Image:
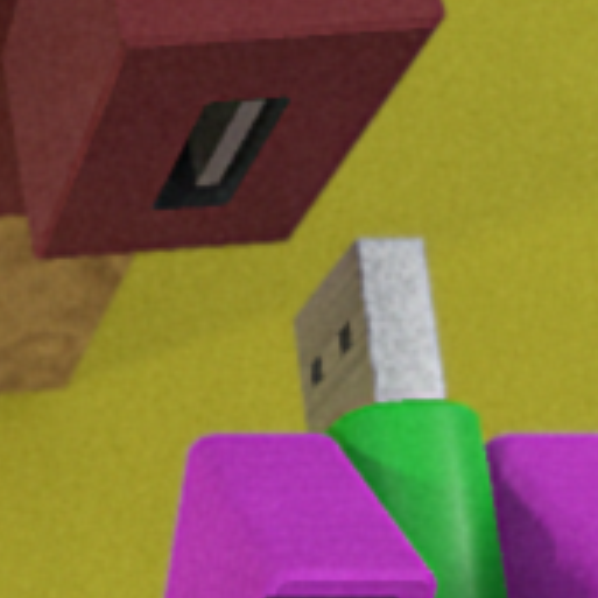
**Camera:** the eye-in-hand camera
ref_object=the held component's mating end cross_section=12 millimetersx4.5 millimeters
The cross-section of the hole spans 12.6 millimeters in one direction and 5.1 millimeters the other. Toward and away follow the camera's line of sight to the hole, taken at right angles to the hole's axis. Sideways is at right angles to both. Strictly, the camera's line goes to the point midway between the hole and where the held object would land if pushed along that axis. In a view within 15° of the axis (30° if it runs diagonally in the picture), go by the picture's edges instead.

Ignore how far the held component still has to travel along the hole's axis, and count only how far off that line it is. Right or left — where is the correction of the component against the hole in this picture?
Left

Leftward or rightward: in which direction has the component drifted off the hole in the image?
Rightward

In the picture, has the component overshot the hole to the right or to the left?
It has overshot to the right.

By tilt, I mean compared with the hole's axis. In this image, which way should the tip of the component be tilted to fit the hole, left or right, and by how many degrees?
Left, 4 degrees

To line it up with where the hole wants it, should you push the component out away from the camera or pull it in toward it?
Pull in
